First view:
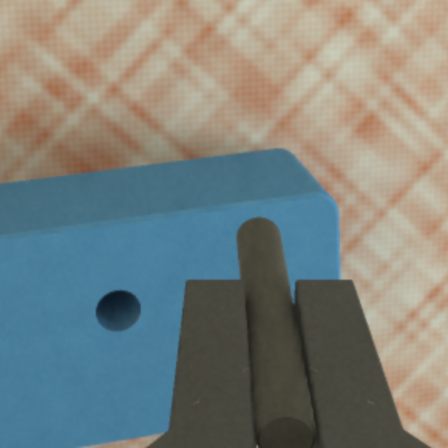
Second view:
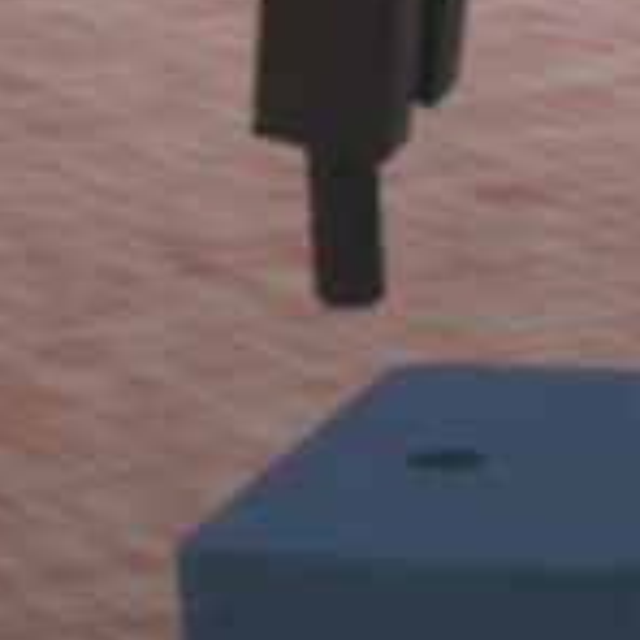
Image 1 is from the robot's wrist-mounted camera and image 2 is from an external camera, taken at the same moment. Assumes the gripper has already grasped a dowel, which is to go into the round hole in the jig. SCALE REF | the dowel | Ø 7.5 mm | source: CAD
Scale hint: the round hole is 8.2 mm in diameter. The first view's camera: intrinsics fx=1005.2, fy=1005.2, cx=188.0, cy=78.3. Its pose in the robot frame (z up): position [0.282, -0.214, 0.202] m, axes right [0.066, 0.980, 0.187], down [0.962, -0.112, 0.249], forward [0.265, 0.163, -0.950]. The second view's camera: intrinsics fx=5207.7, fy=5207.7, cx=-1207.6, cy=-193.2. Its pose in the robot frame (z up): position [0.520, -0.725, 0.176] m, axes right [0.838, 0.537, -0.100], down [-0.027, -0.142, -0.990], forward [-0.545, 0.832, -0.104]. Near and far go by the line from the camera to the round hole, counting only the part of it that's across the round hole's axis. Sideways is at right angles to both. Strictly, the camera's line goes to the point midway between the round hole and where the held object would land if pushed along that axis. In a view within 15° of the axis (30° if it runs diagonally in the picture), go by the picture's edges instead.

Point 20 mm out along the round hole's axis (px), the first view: [133, 369]
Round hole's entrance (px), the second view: [446, 459]
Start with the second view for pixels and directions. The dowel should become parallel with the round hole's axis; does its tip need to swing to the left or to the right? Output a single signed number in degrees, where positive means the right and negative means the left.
1
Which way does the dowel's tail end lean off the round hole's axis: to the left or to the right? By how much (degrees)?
Right, 1°
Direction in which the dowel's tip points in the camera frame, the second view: [0.14, 0.94, 0.30]
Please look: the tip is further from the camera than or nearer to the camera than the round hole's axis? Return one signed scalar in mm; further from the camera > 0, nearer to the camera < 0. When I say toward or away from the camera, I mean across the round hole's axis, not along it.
27
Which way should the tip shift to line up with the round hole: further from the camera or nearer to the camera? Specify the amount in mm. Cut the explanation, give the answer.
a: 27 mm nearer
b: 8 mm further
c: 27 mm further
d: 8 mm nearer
a
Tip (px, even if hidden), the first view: [258, 235]
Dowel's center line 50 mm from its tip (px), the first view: [285, 431]
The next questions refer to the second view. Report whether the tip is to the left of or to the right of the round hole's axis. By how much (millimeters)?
Left, 9 mm
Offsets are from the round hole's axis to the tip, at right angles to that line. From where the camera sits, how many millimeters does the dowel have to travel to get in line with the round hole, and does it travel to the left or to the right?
9 mm, to the right
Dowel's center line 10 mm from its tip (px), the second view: [345, 211]
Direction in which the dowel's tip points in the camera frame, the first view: [0.00, -0.33, 0.94]
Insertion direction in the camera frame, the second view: [0.10, 0.99, 0.10]
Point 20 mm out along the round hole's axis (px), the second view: [433, 267]
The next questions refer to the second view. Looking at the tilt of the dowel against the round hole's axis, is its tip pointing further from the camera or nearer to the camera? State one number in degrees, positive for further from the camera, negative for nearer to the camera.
12
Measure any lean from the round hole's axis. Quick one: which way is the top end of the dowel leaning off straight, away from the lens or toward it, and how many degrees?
Toward the lens, 12°
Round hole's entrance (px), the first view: [118, 310]
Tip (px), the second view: [350, 297]
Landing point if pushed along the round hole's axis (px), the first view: [242, 210]
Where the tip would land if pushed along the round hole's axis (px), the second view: [357, 399]
